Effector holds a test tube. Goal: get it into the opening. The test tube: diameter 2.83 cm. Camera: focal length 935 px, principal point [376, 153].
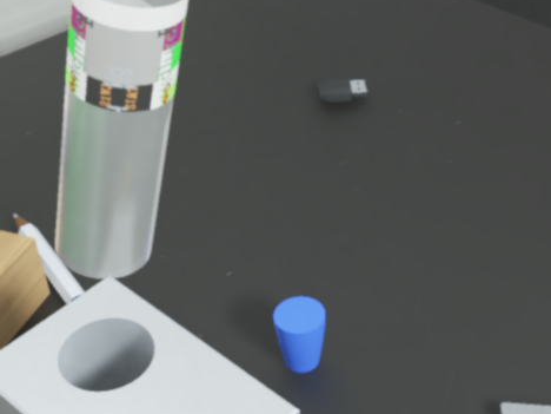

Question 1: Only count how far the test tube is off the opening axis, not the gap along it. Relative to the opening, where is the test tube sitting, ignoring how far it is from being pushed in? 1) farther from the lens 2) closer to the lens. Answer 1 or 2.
1
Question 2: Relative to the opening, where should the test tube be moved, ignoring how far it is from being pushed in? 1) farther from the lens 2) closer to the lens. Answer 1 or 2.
2
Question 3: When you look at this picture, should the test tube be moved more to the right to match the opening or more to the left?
left
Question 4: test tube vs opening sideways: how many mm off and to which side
4.3 mm, right
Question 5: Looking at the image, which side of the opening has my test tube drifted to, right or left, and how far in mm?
Right, 4.3 mm
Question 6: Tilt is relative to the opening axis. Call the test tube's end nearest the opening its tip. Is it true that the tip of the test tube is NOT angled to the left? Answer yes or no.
no
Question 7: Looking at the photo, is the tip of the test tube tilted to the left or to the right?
To the left.
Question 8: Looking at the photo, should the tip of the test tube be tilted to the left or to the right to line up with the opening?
To the right.
